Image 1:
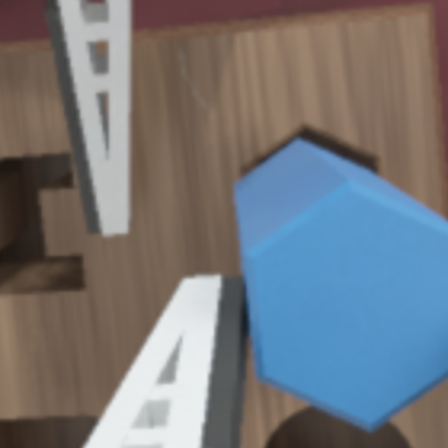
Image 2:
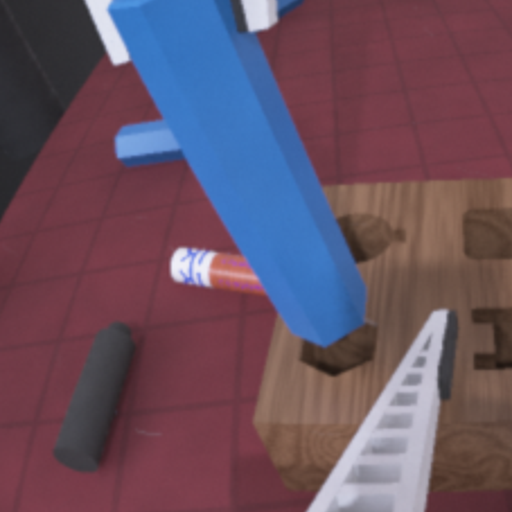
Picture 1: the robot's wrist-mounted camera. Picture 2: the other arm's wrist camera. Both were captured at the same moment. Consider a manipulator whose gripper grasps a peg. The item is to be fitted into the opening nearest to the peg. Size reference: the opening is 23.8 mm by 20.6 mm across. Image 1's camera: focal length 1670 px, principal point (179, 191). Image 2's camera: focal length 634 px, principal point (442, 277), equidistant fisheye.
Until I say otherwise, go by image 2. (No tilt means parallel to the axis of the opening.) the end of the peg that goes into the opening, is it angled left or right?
right
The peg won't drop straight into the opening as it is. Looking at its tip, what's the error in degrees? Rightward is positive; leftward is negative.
+10.1°
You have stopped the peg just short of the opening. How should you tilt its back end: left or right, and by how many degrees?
Right, 10.1°
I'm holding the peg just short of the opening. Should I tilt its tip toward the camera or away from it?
Toward the camera.
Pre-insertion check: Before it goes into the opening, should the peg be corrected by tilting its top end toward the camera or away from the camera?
Its top end should be tilted 1.6° away from the camera.
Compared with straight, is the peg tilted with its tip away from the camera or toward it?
It's tilted with its tip away from the camera.
